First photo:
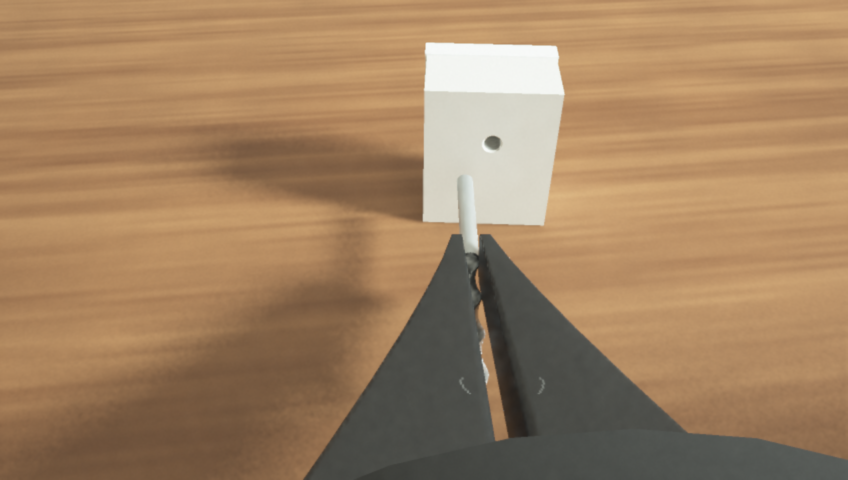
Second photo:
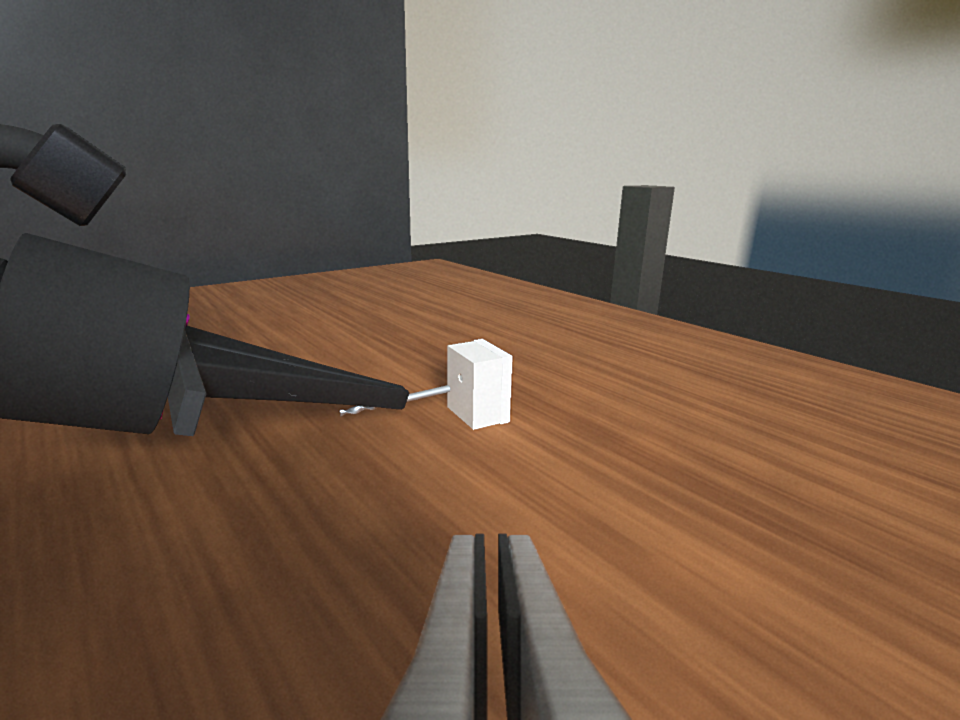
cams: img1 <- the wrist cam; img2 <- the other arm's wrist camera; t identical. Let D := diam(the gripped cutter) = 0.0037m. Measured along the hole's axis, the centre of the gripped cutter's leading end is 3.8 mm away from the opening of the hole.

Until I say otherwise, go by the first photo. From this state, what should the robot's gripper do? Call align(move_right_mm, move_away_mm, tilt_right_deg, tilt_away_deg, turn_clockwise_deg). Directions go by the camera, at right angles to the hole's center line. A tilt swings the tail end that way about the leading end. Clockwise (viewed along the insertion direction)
align(6.7, -7.1, -2, -1, 0)
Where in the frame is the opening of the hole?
(492, 144)
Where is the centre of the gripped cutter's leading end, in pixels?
(464, 179)
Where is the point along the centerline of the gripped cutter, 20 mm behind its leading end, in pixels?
(468, 237)
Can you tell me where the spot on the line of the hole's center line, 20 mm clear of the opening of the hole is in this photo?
(495, 197)
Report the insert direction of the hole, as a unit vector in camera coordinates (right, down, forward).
[0.04, -0.66, 0.75]
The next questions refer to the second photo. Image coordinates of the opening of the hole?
(460, 377)
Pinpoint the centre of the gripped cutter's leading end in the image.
(449, 388)
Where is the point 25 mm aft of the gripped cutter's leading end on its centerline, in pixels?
(406, 398)
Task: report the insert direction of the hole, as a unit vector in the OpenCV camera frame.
[0.87, -0.16, 0.46]
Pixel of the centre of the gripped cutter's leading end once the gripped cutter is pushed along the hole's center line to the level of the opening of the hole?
(455, 387)
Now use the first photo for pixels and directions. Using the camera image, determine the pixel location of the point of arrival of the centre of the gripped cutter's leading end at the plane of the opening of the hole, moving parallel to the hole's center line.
(464, 170)
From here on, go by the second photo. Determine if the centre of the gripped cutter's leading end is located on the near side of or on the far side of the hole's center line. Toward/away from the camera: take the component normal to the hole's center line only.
Far side
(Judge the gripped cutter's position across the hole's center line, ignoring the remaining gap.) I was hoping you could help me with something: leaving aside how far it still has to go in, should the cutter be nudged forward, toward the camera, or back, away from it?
forward
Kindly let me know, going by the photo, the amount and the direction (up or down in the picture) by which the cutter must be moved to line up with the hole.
Up, 4.3 mm
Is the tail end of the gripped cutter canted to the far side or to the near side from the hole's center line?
Near side
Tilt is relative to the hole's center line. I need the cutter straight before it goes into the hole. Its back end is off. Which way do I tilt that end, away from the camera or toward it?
Away from the camera.
